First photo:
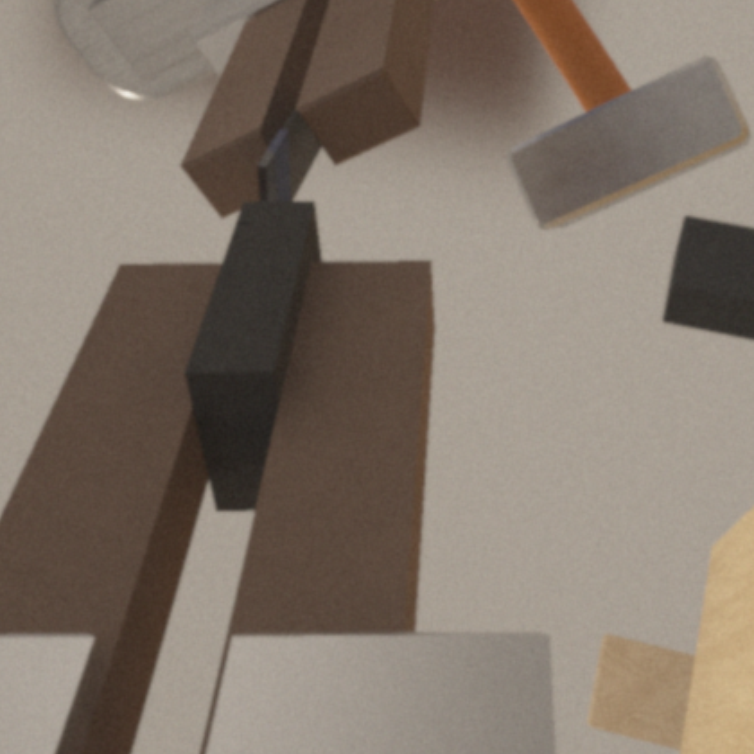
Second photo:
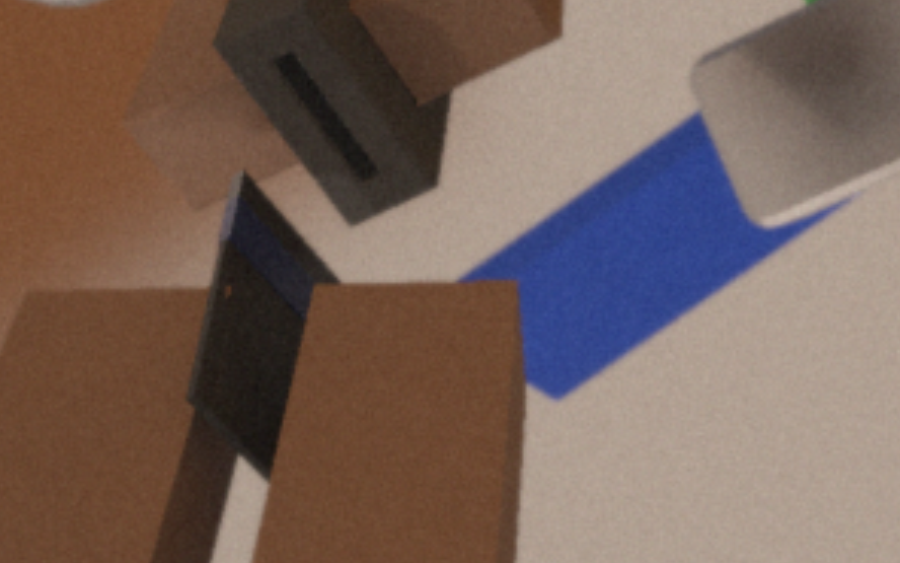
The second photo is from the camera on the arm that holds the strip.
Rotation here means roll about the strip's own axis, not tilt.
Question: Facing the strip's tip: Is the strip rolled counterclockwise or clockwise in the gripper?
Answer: clockwise

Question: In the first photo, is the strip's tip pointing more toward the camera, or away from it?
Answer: toward

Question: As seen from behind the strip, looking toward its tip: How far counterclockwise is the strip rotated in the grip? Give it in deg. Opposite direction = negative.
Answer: 31
